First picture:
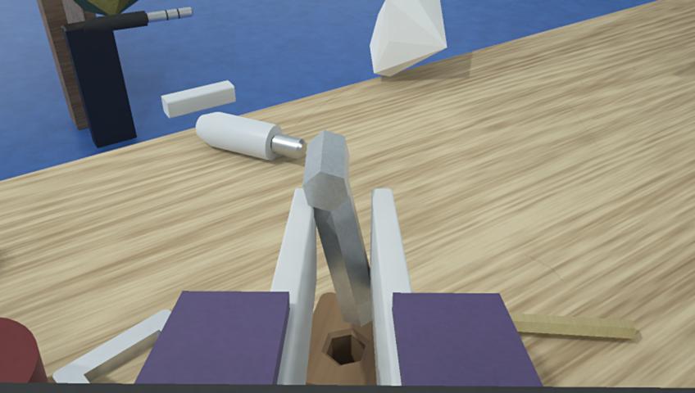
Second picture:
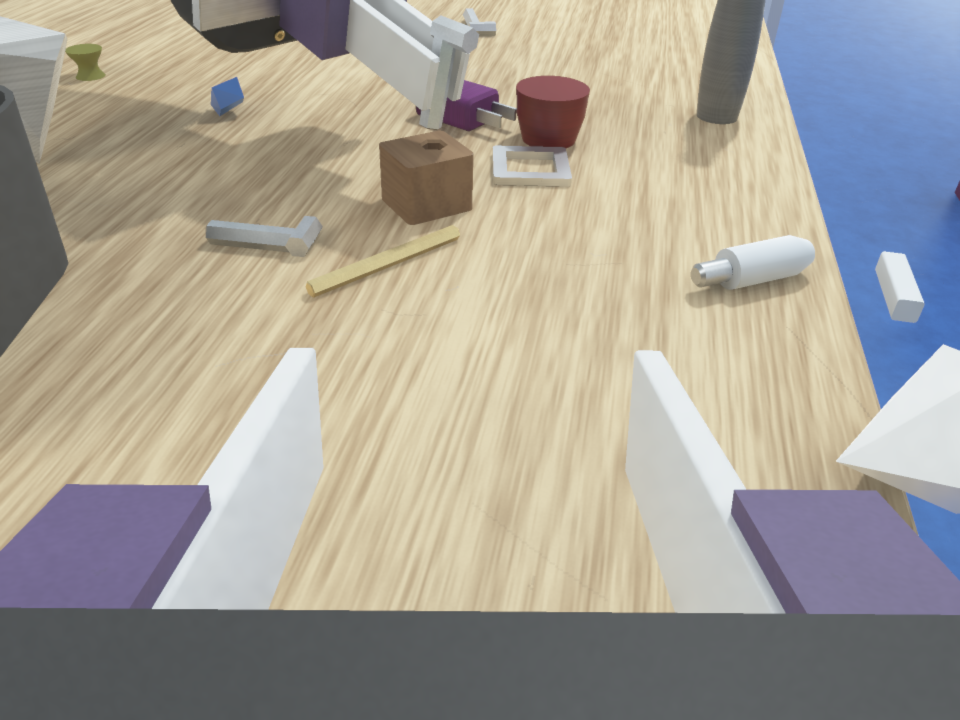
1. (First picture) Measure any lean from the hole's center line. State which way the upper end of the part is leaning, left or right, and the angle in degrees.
Left, 12.0 degrees

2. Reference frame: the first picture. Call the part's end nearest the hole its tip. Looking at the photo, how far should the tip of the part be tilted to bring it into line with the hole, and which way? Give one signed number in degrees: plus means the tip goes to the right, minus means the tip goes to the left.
-12.0°

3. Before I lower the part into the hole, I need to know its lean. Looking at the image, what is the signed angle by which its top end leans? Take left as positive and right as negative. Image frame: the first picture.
12.0°

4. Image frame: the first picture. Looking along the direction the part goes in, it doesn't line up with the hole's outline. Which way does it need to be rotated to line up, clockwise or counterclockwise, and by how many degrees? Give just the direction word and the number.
clockwise 14.6

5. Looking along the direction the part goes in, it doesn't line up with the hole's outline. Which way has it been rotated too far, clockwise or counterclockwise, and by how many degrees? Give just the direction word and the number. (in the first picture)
counterclockwise 14.6

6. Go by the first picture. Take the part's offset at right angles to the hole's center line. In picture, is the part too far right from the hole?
Yes

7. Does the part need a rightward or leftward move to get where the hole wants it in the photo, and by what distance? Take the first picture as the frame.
Leftward, 3 mm

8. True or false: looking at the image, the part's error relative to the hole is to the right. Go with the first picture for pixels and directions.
True

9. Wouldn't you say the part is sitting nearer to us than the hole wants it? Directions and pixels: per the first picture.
No

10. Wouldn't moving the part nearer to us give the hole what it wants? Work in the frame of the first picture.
Yes

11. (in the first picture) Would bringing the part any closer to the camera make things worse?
No

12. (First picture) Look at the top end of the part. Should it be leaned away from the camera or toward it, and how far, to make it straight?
Toward the camera, 2.6 degrees
